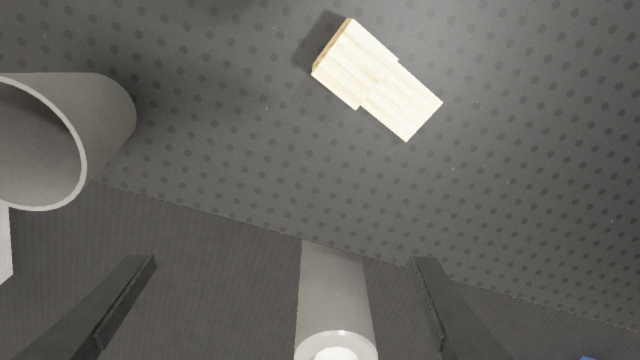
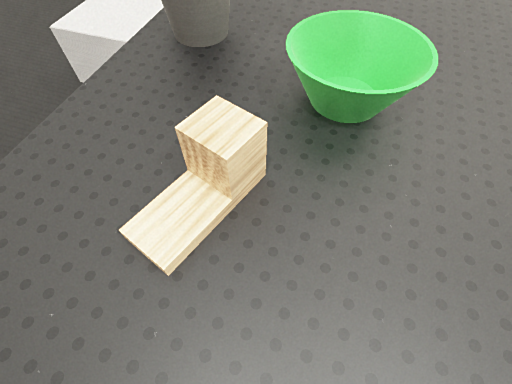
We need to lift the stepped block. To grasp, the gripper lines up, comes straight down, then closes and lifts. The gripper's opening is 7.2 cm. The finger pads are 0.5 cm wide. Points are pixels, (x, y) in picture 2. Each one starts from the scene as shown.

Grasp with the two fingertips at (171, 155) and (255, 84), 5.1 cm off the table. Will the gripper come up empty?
Yes.

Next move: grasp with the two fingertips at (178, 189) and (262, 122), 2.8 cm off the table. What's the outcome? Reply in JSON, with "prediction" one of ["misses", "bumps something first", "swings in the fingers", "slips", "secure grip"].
{"prediction": "secure grip"}

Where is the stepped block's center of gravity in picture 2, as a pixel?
(213, 169)

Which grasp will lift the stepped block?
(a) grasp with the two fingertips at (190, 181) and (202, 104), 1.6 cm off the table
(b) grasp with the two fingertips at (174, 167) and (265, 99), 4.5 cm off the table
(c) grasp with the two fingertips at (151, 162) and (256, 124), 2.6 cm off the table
(b)

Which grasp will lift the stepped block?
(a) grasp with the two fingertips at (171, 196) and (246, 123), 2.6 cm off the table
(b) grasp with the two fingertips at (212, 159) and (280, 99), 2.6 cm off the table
(a)

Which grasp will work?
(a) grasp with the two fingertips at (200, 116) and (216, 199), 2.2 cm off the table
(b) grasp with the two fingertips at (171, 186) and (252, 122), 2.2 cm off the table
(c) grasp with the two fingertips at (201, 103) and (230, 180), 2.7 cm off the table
(b)
